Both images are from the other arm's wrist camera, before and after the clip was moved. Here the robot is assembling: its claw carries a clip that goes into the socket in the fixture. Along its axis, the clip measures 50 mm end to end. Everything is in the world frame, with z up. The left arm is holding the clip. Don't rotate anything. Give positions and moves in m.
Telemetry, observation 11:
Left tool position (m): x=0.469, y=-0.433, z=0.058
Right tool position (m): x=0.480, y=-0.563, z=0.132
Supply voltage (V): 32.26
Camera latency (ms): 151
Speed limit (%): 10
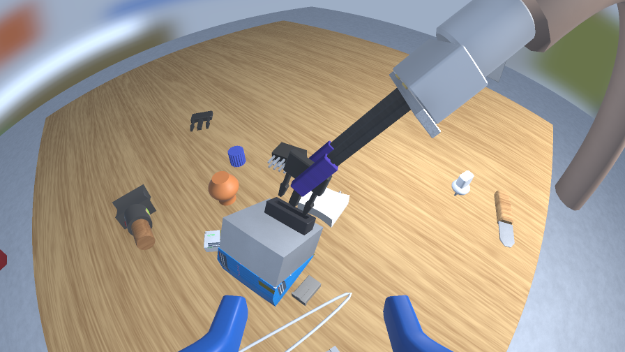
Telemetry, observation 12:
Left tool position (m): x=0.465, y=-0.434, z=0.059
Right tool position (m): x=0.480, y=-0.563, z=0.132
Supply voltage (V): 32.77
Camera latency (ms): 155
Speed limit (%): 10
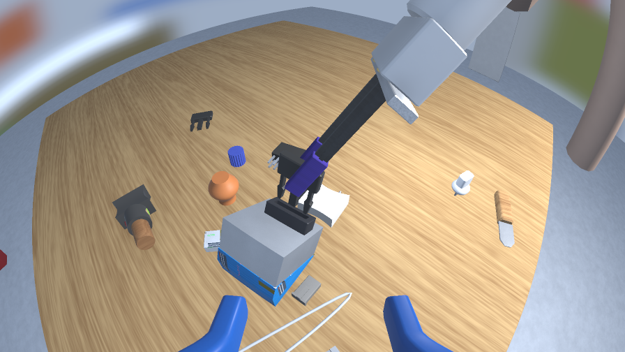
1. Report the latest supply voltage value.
32.77 V
